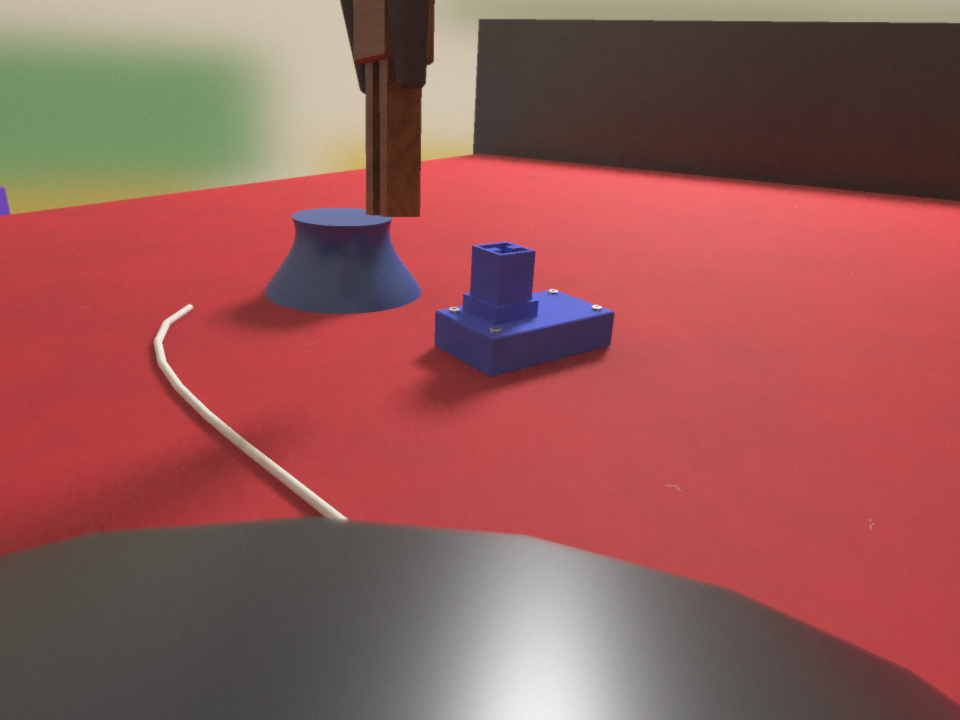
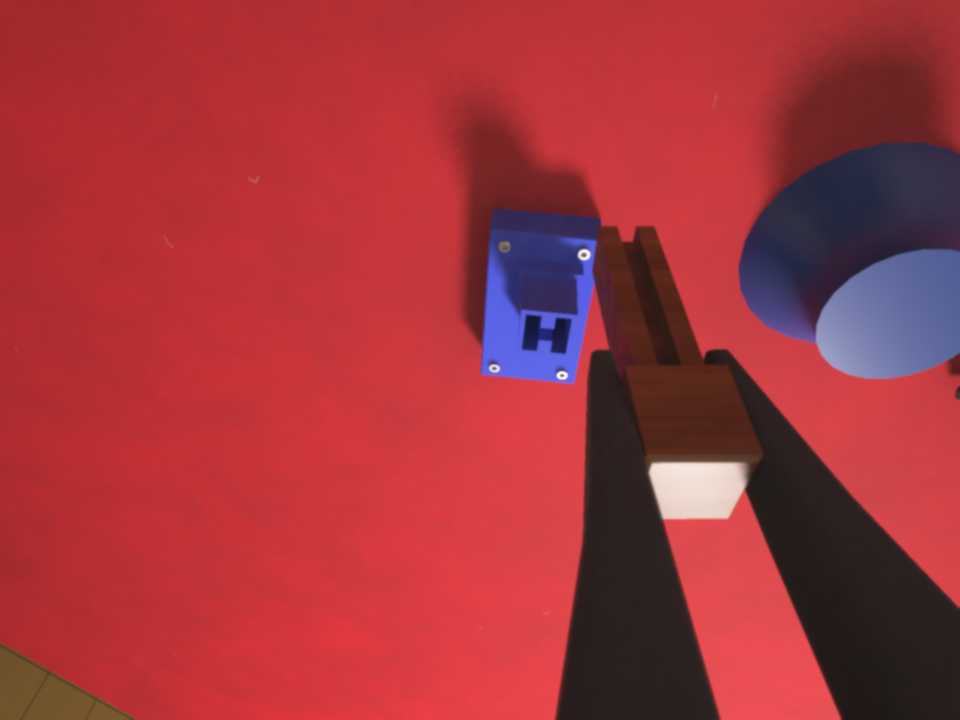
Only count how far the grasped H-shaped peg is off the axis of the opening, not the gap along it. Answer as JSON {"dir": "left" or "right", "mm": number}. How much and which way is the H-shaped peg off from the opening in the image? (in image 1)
{"dir": "left", "mm": 43}

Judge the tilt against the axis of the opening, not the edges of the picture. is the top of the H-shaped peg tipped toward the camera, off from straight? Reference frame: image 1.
no

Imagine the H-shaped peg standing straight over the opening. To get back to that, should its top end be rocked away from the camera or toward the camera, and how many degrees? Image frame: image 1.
Toward the camera, 8 degrees.

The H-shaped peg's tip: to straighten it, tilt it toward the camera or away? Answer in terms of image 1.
Away, by 8°.

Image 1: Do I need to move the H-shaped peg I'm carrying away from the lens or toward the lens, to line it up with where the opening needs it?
I need to move it away from the lens.
